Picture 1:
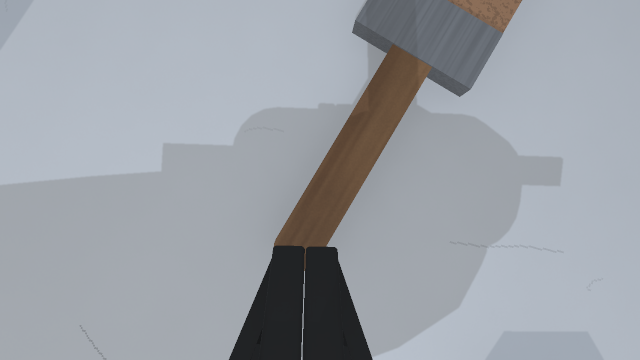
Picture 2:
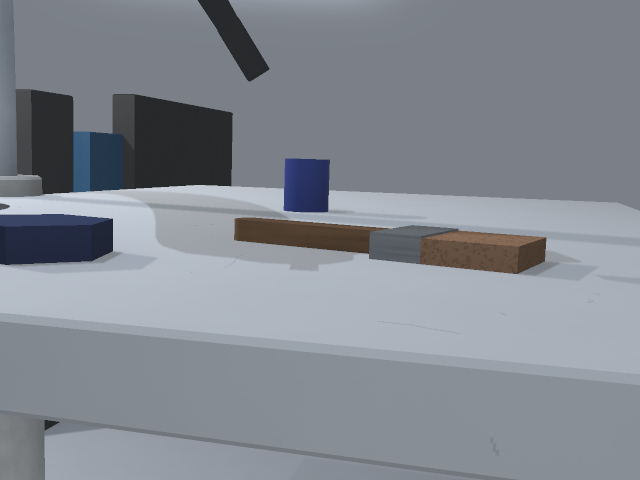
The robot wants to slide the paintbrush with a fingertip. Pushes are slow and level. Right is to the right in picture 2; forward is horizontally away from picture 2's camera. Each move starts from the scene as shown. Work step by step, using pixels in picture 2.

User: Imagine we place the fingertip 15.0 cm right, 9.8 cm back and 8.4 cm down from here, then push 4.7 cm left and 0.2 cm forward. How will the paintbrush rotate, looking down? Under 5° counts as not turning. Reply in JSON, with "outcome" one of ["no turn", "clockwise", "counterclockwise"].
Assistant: Center of mass: (402, 242)
Path: (582, 257) to (472, 253)
Looking along the push, its line passes 5.2 cm left of the center of mass.
Pushing on the left turns it clockwise.
Answer: {"outcome": "clockwise"}

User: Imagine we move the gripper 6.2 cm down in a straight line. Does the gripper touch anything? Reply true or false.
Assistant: Path of the gripper's tip: (258, 74) to (256, 187)
Height above the table: 9.2 cm to 3.0 cm
Nothing is in the way.
Answer: false
